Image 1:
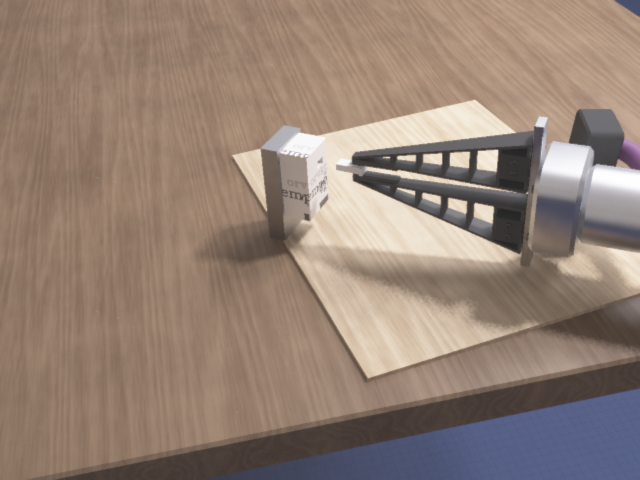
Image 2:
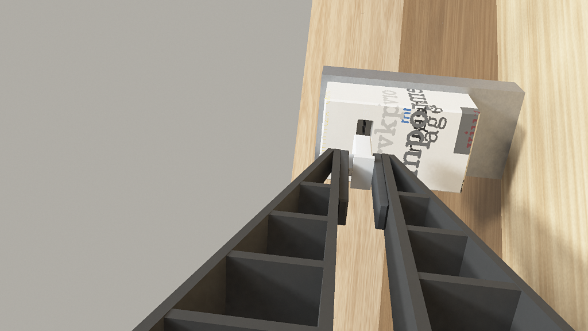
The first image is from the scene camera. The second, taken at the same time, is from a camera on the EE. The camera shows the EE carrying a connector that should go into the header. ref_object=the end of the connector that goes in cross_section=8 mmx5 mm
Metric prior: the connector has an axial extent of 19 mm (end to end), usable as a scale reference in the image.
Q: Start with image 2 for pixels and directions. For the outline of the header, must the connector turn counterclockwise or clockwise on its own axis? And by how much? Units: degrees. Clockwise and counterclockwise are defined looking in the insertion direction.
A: 0°

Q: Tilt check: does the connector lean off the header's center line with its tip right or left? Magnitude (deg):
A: 0°

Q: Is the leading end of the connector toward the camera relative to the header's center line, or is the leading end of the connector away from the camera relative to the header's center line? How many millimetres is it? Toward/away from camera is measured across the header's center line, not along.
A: toward, 0.4 mm

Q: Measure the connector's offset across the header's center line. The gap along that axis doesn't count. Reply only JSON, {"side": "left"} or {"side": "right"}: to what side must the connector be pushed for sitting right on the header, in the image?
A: {"side": "right"}

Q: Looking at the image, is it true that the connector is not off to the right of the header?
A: Yes
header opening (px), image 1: (320, 162)
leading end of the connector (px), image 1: (338, 164)
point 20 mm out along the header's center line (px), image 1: (347, 167)
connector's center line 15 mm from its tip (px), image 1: (359, 168)
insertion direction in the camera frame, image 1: [-0.90, -0.21, 0.38]
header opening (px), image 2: (364, 131)
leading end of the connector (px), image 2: (360, 147)
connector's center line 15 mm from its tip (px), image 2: (362, 167)
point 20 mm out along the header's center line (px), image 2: (365, 157)
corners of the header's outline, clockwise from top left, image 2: (357, 119), (373, 120), (370, 143), (354, 142)
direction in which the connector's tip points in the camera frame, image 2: [0.10, -0.41, 0.91]
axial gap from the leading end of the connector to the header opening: 13.3 mm
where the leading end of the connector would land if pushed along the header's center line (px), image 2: (360, 130)
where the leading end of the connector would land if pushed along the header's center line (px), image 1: (320, 160)
